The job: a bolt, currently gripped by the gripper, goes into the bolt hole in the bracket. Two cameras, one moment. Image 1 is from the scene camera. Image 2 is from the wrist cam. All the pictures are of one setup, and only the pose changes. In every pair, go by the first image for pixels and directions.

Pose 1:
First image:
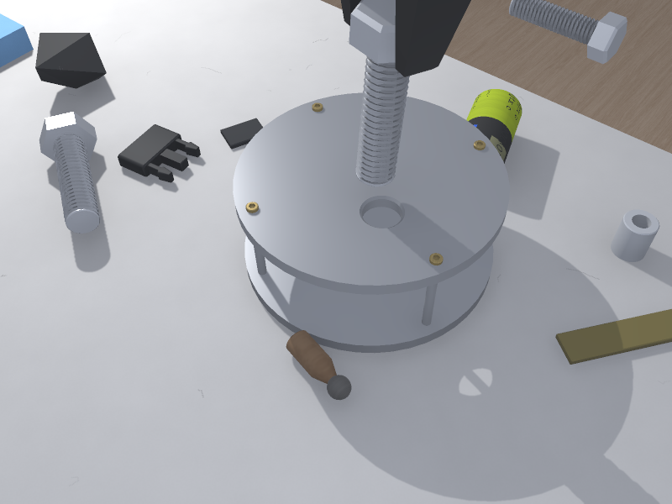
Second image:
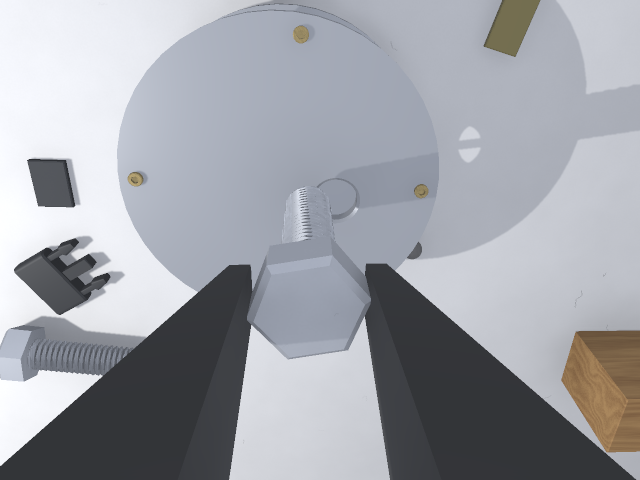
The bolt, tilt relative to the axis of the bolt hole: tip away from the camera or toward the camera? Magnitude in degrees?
Toward, 2°
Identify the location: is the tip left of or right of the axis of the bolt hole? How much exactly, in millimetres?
Left, 4.4 mm
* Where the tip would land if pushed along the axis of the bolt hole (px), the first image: [374, 193]

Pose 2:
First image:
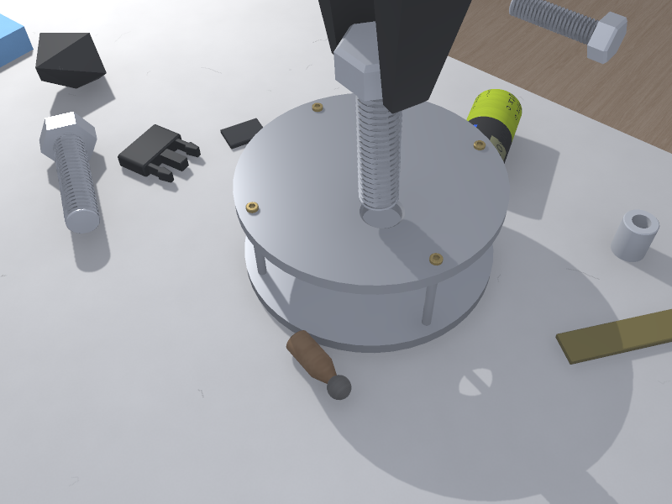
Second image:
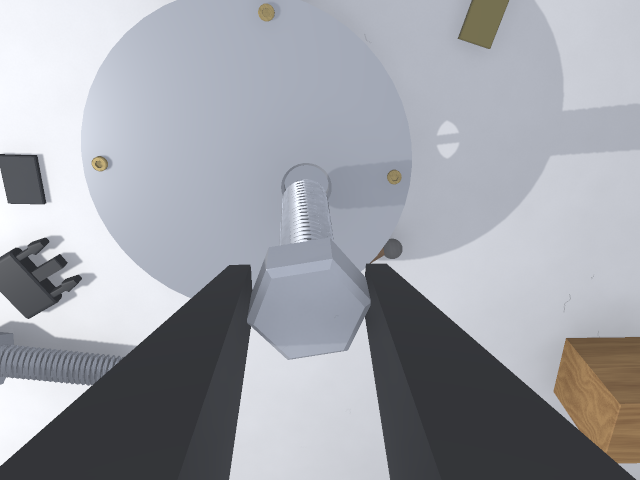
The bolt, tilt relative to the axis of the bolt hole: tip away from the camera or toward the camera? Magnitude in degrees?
Away, 2°
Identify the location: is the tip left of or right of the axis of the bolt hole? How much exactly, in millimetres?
Left, 2.1 mm
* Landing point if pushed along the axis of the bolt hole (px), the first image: [378, 212]

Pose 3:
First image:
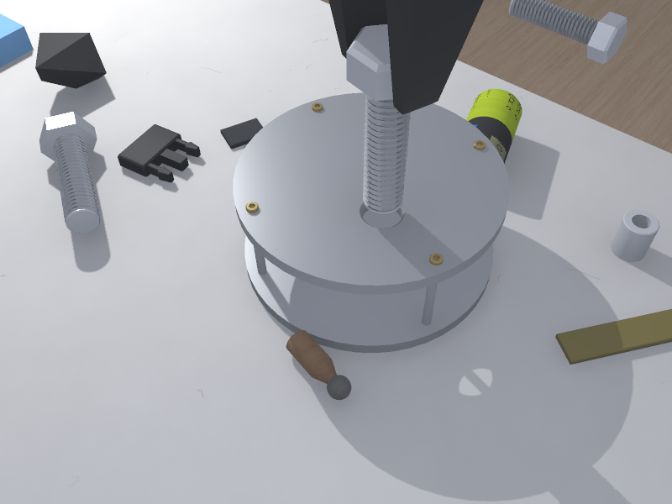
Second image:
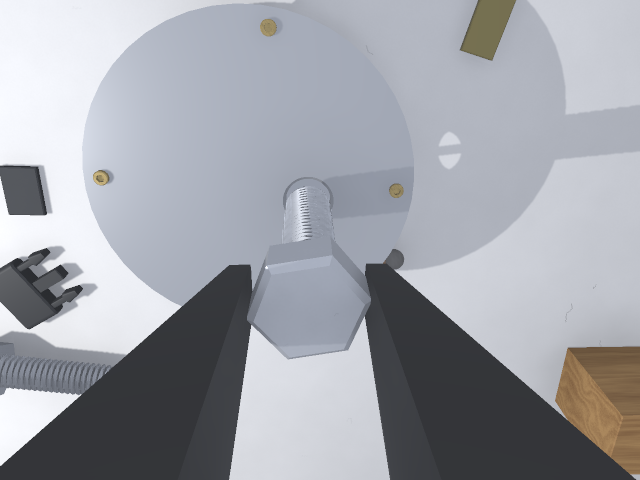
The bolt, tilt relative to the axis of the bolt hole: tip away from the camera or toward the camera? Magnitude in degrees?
0°
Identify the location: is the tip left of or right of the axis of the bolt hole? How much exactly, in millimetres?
0.0 mm
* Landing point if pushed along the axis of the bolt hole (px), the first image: [382, 211]

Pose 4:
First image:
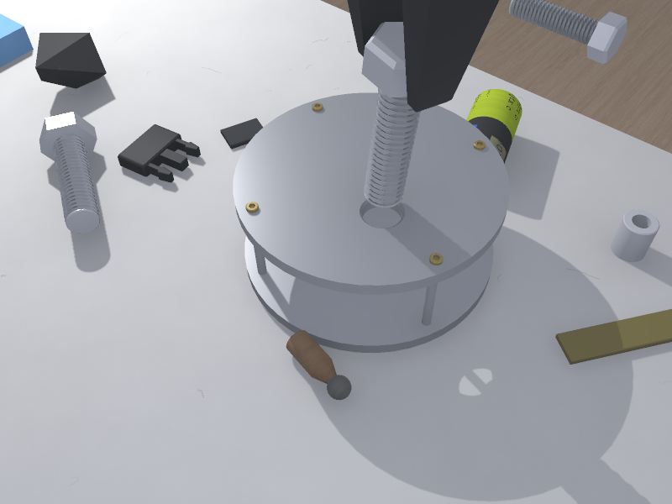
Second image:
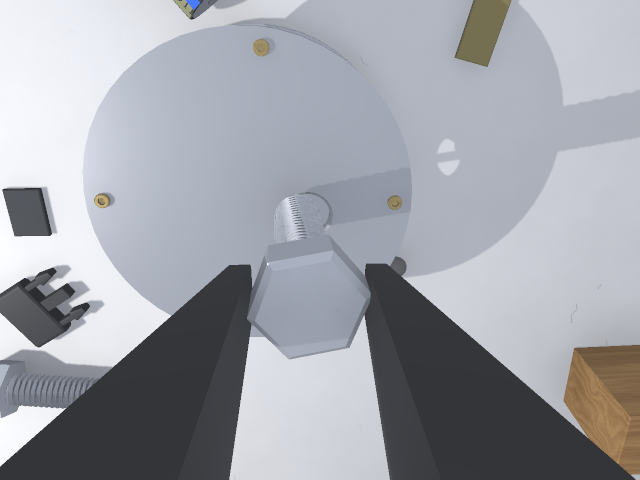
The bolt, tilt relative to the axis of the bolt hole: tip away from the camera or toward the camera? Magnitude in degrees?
Away, 1°
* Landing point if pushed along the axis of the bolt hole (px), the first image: [382, 203]
